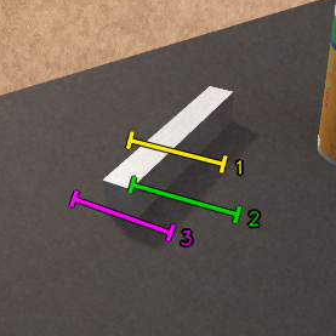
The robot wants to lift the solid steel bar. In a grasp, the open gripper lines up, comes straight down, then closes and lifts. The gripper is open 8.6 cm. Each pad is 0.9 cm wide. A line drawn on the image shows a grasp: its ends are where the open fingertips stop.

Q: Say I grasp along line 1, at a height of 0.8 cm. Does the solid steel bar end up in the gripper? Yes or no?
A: Yes
